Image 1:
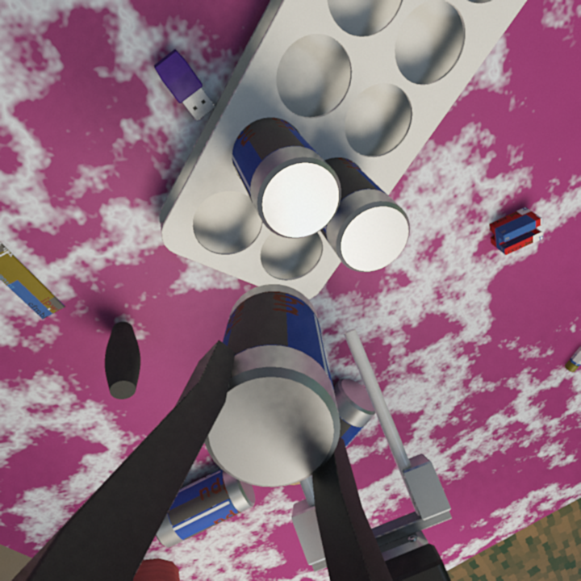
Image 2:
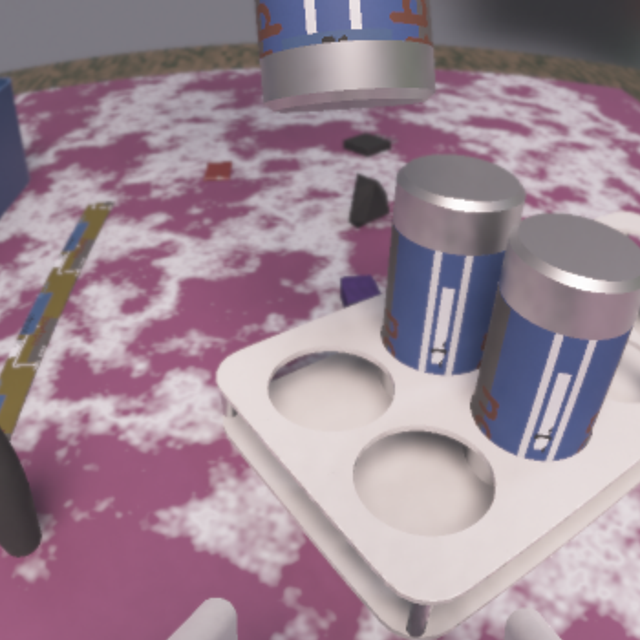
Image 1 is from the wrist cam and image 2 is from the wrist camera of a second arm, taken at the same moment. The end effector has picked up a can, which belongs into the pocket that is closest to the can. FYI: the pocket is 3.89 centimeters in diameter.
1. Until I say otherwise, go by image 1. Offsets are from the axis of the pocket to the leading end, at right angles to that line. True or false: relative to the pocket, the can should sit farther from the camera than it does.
False
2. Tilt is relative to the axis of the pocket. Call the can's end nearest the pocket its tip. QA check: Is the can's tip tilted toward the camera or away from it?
The tip is tilted 20° away from the camera.
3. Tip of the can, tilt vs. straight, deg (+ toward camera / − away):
-20°
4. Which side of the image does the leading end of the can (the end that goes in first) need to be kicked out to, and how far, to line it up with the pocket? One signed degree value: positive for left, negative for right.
8°
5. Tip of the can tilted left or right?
Right
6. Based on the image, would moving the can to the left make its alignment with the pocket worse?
No
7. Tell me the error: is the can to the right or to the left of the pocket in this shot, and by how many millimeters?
To the right, 2.7 millimeters
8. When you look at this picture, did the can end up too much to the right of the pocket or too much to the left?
right
